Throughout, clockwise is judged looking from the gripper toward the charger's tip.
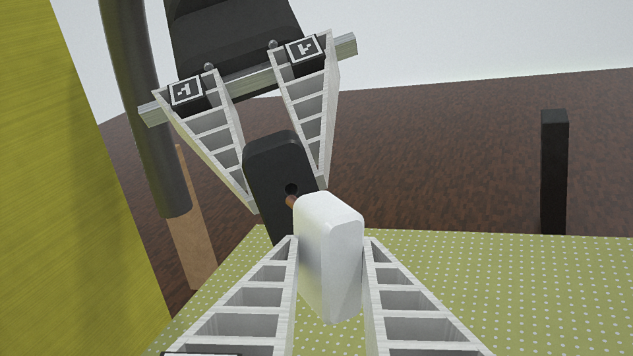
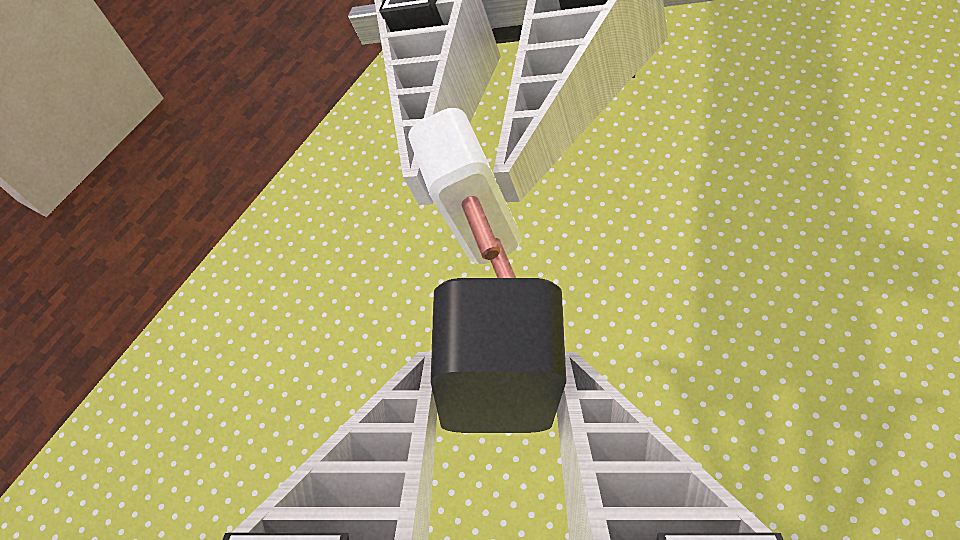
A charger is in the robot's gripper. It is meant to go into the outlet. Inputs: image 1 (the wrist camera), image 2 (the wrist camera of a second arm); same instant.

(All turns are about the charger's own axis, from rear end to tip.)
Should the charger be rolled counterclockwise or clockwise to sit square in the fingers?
Clockwise
